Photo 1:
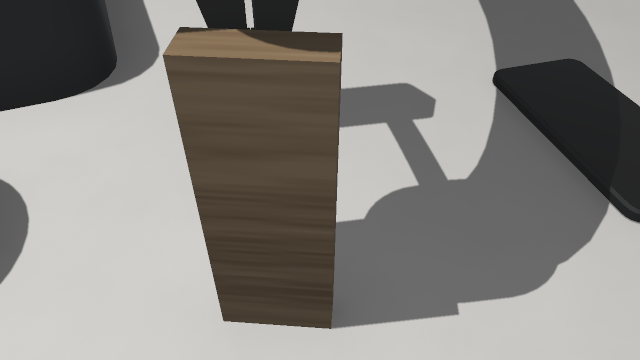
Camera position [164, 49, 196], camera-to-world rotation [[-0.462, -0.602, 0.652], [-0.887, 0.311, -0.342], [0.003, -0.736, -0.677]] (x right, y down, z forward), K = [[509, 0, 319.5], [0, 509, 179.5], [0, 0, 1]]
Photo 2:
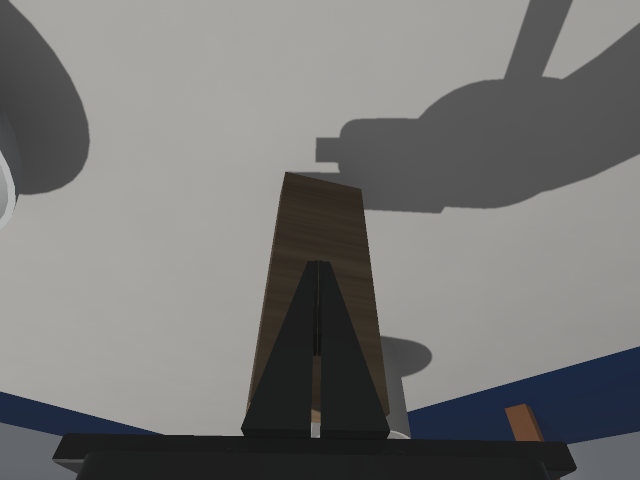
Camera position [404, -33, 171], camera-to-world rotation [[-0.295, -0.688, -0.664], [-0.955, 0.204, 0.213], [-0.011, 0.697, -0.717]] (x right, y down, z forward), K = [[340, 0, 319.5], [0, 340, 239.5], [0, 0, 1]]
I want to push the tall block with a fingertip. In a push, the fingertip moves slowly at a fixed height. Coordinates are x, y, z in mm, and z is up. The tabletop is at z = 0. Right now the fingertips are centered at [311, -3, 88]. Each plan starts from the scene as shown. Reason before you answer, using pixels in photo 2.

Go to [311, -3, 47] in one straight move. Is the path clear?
Path of the gripper's tip: [318, 272] to [319, 204]
Height above the table: 88 mm to 47 mm
After 20 mm, the body of the gripper hits the tall block at [251, 397].
Answer: No

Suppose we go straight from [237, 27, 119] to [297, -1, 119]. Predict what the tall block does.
Center of mass: [319, 271]
Path: [303, 431] to [323, 369]
The push is 119 mm up, and the edge of the base is 9 mm past the center of mass.
Tipping takes table friction over about 0.1, and most tables have more.
Answer: It starts to tip over.

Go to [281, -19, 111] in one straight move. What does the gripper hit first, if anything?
Path of the gripper's tip: [318, 272] to [382, 361]
Height above the table: 88 mm to 111 mm
After 12 mm, a finger hits the tall block at [301, 403].
Answer: The tall block
